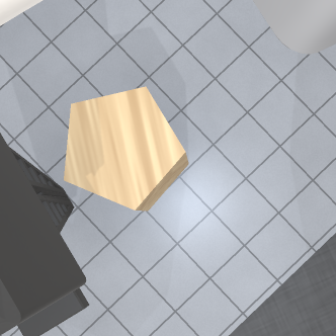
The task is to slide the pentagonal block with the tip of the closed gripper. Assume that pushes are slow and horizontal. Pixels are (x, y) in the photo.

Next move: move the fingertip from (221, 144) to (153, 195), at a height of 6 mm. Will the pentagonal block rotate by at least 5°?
Yes.
